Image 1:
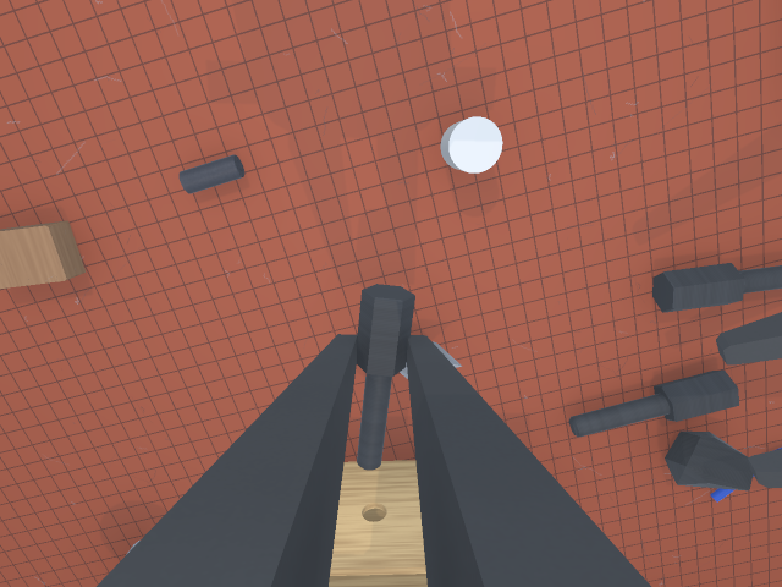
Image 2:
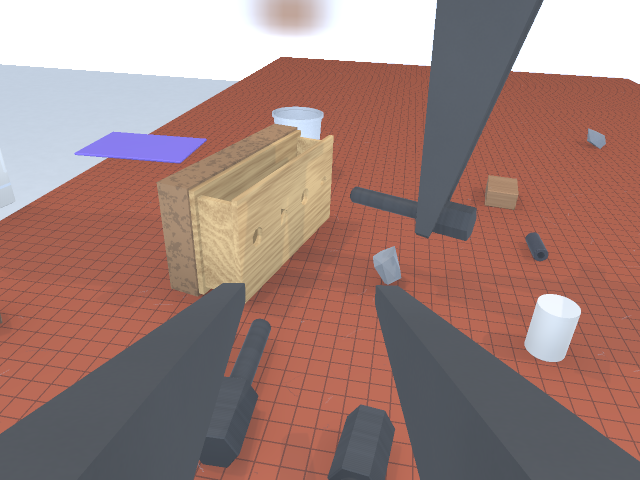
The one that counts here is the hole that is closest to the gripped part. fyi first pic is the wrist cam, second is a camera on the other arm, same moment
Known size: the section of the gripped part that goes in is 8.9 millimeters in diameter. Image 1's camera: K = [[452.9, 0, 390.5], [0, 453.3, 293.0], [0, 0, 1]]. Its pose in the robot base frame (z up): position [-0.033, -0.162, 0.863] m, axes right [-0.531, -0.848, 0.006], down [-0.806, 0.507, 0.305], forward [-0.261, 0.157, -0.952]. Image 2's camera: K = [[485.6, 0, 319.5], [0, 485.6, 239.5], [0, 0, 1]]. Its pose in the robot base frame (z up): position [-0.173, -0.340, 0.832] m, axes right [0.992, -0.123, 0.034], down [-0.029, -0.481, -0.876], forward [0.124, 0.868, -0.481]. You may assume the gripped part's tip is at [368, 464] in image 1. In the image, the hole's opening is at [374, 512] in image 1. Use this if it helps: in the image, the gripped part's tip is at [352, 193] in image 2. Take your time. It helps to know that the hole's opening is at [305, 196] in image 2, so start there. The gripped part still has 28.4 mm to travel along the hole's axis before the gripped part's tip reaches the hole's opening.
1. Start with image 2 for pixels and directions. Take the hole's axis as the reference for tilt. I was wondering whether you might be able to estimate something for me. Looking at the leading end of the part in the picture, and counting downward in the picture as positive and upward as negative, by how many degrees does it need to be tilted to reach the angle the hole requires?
+3°
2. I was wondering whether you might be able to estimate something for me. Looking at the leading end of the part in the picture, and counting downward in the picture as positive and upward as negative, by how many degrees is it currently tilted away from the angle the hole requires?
-3°
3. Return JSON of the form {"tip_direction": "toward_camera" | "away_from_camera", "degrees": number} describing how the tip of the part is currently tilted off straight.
{"tip_direction": "away_from_camera", "degrees": 7}
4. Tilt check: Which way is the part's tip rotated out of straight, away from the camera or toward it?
The tip is rotated 7° away from the camera.
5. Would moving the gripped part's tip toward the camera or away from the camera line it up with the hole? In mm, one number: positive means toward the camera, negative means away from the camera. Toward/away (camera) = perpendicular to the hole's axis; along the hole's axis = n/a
-2
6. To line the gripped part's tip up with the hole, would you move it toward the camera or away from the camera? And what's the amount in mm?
2 mm away
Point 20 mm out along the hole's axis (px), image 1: [372, 469]
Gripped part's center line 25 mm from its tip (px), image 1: [375, 403]
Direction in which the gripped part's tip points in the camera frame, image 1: [-0.11, 0.94, 0.31]
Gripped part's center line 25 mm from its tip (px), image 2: [394, 204]
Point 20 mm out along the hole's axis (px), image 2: [337, 203]
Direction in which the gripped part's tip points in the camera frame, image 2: [-0.85, -0.27, 0.45]
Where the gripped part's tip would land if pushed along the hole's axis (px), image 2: [305, 184]
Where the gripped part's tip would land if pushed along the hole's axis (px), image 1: [371, 526]
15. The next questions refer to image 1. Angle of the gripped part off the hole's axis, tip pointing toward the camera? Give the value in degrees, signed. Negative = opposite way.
-1
